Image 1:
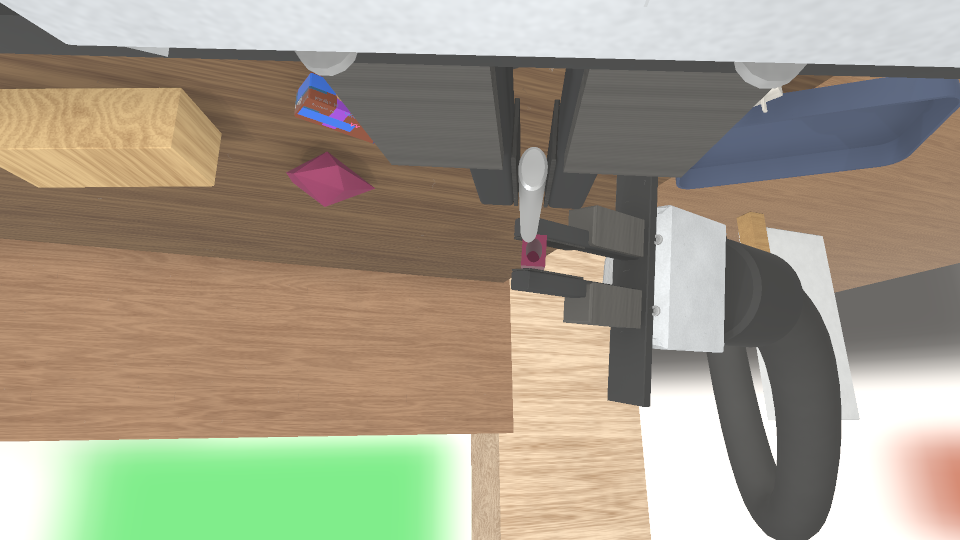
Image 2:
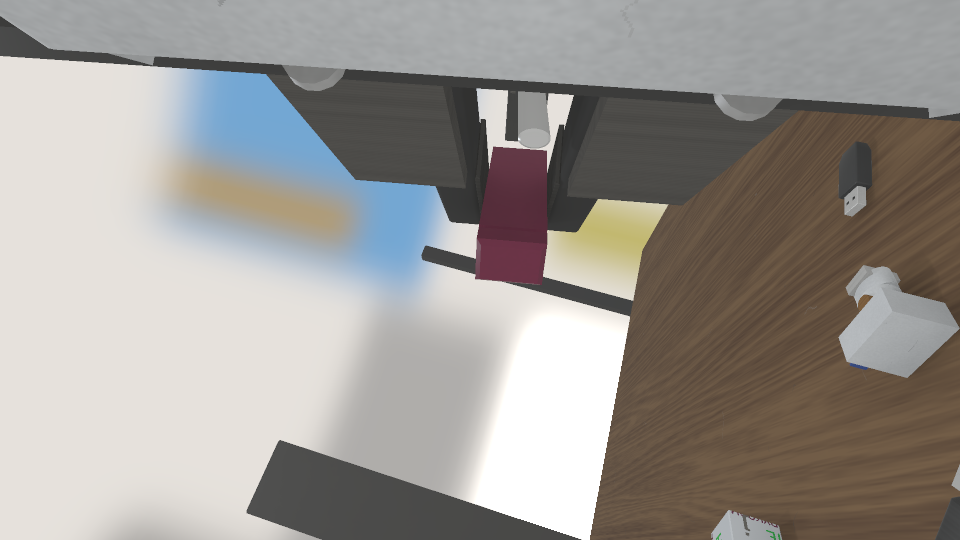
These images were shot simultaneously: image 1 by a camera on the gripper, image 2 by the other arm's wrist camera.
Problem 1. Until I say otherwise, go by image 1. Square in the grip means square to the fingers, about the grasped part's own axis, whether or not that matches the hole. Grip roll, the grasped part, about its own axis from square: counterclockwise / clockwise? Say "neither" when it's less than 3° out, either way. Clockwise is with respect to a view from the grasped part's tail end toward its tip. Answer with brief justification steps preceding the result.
Across its tip, its midline runs from (522, 229) to (535, 230)
Square in the fingers, that would run from (522, 229) to (535, 230)
So it's rolled about 0°
Answer: neither

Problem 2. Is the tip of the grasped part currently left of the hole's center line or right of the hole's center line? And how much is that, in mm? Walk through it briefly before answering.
Tip at (528, 229), hole at (533, 250)
Gap along the axis ≈ 21.4 mm
Pushed straight in, it lands at (528, 240)
Its miss has a component of 5.6 px left
Scale that way ≈ 2.63 px/mm
Offset = 5.6 / 2.63 = 2.1 mm
Answer: Left, 2.1 mm

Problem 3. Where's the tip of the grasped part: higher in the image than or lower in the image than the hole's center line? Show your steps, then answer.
Tip at (528, 229), hole at (533, 250)
Gap along the axis ≈ 21.4 mm
Pushed straight in, it lands at (528, 240)
Its miss has a component of 9.8 px up in the image
Scale that way ≈ 2.58 px/mm
Offset = 9.8 / 2.58 = 3.8 mm
Answer: Higher

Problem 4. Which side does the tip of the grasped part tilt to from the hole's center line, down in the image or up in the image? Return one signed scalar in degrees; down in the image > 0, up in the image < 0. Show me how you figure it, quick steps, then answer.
Tip at (528, 229)
50 mm back along its center line: (531, 198)
If it were straight, that would be at (531, 191)
The difference has a component of 7.7 px down in the image
At about 3.93 px/mm, that's 7.7 / 3.93 = 2.0 mm
Its tail end leans asin(2.0 / 50) = 2° that way, so its tip points up in the image
Answer: -2
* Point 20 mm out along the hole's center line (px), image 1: (535, 241)
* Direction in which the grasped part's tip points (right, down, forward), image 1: [0.08, 0.08, 0.99]
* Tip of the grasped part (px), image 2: (534, 139)
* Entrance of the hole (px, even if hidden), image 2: (518, 166)
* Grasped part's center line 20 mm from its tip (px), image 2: (532, 111)
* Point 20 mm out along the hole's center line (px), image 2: (521, 132)
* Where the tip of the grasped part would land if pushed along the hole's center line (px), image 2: (532, 177)
